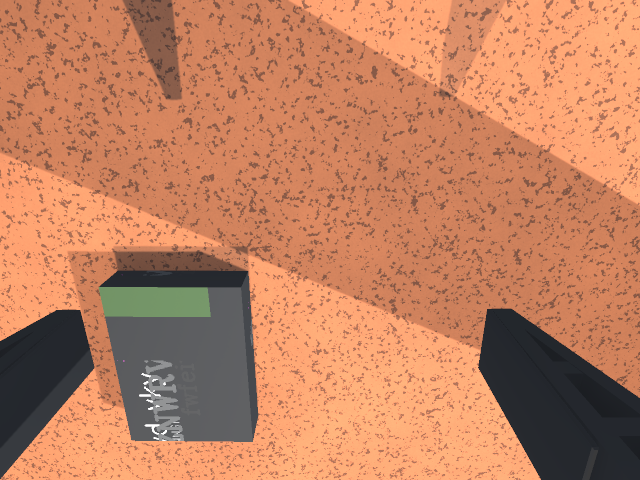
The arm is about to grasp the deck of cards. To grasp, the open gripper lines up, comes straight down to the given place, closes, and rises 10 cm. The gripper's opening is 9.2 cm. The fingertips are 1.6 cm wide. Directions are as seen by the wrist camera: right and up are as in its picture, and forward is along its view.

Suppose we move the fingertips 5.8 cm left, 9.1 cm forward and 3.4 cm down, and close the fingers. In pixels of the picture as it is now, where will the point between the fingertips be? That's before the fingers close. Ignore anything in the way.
(177, 362)

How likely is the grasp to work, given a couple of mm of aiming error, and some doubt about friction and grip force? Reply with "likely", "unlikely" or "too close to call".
likely
